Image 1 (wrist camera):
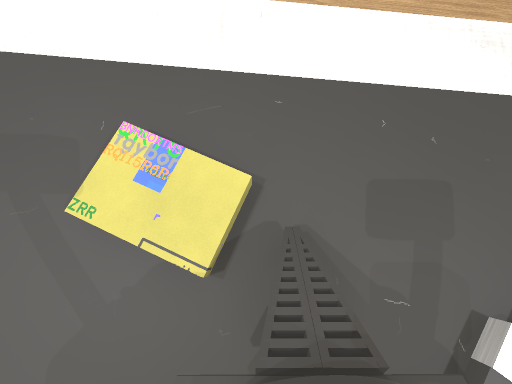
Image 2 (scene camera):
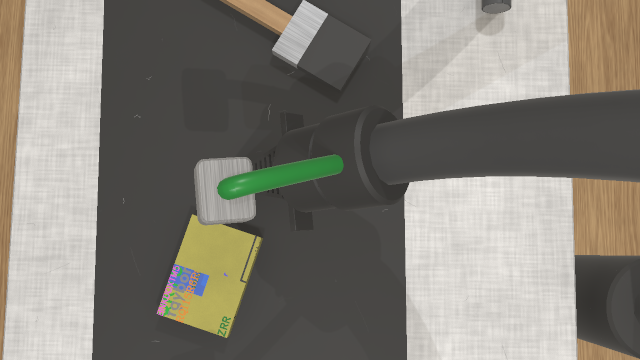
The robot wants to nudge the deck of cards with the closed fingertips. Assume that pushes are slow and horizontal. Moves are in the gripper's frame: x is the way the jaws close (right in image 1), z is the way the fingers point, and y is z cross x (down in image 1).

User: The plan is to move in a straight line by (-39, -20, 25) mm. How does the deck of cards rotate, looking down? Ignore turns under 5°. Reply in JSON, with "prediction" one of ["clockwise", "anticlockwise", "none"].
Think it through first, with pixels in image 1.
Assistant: The push goes from (290, 236) to (227, 185).
In image 1, it goes mostly left.
The center of mass is at (165, 196).
The push's line passes above the center of mass.
Pushing left, above the center of mass, turns it counterclockwise.
Answer: {"prediction": "anticlockwise"}
